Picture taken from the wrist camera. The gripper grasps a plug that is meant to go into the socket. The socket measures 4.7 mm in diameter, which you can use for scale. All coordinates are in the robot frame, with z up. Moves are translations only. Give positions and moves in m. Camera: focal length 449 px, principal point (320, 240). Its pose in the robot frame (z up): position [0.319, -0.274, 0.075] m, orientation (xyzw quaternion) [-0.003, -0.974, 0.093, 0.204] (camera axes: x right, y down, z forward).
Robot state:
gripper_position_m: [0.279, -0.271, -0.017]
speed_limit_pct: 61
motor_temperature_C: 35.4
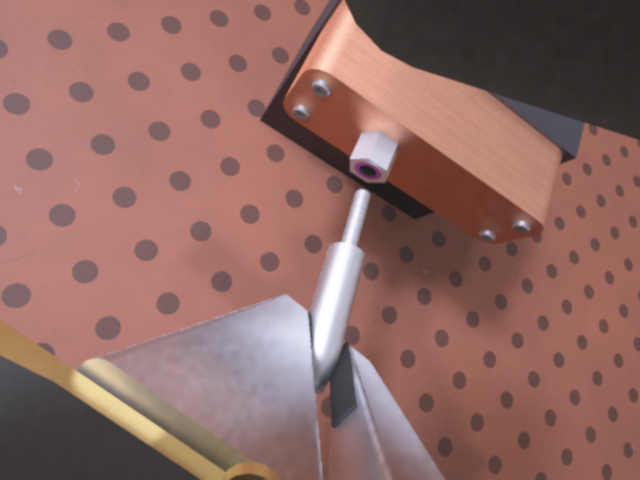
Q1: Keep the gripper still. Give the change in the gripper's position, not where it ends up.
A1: [0.000, 0.000, 0.000]
